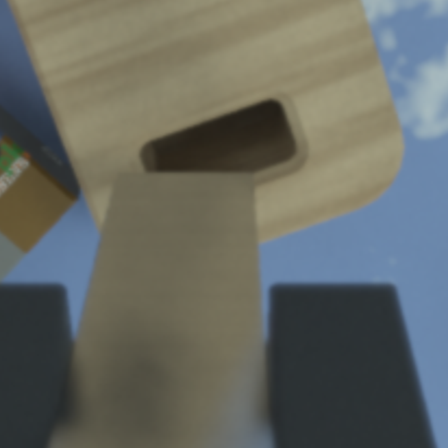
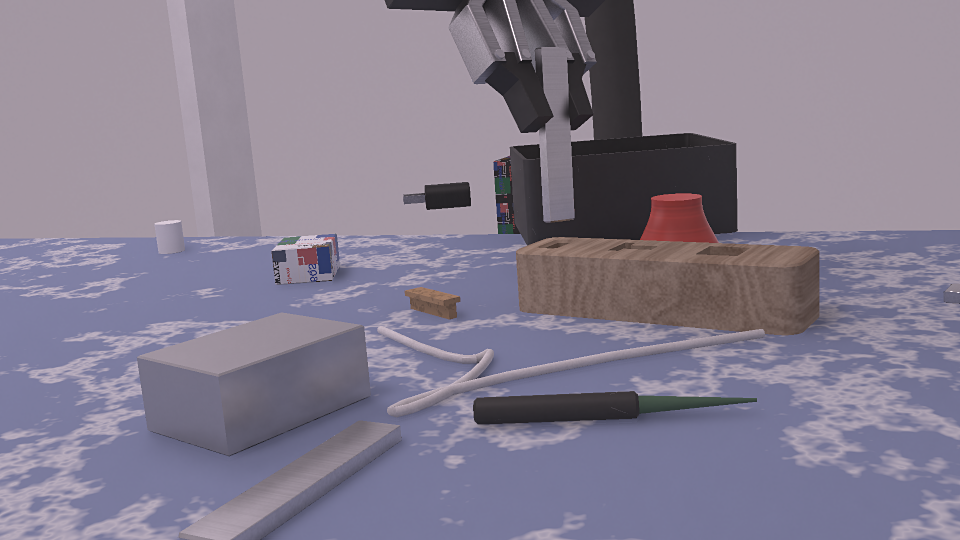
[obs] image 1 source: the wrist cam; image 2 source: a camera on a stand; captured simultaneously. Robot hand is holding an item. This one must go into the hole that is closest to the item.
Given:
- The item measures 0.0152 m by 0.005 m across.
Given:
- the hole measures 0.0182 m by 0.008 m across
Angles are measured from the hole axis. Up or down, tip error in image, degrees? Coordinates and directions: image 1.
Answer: Up 3.0°
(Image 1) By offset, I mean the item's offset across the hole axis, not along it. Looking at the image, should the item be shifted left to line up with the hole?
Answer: No
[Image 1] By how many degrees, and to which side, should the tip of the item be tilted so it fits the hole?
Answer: 3.1° to the left
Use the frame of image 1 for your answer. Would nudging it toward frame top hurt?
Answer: No
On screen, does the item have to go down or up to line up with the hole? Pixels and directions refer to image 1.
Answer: Up
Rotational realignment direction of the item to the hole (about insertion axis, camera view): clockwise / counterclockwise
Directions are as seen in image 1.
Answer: counterclockwise
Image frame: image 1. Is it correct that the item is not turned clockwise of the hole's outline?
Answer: No
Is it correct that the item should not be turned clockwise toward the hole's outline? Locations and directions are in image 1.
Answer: Yes
